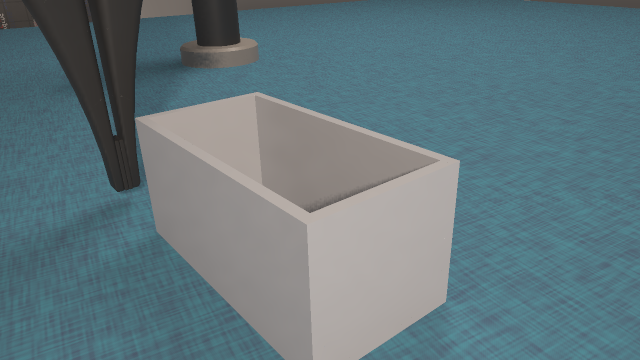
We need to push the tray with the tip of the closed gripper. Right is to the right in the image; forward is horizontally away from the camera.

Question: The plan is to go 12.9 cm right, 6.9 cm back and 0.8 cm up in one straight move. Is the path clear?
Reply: No
